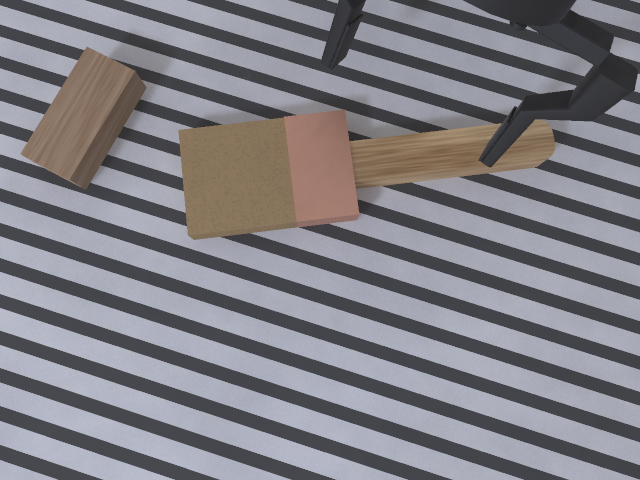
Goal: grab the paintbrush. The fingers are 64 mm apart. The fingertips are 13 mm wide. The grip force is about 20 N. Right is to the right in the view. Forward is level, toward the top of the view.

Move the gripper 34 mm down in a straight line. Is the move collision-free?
No
